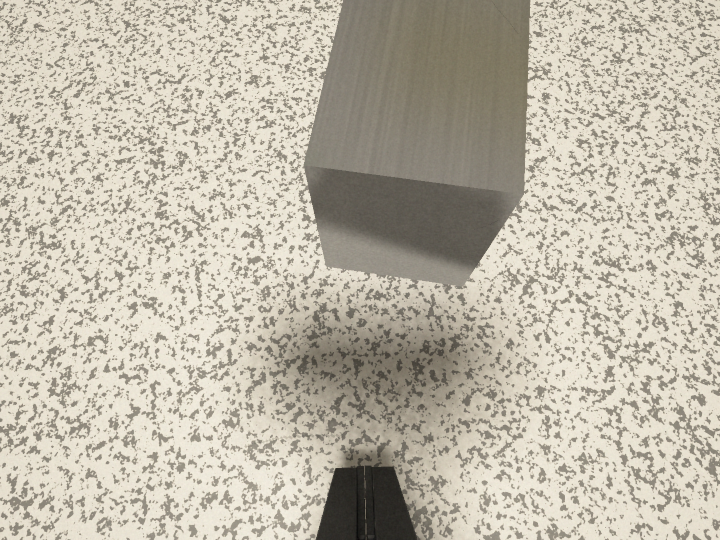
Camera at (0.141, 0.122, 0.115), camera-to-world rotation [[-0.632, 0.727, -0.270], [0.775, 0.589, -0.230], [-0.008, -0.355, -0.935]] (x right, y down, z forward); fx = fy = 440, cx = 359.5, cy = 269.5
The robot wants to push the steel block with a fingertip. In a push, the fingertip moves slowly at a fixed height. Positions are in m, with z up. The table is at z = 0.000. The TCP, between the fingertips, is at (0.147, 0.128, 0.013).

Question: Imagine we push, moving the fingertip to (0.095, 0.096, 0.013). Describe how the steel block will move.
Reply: It slides along with almost no turn.

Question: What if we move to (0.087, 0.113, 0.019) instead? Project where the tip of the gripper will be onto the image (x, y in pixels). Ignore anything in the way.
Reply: (473, 225)

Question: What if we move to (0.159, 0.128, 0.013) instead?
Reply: (326, 528)
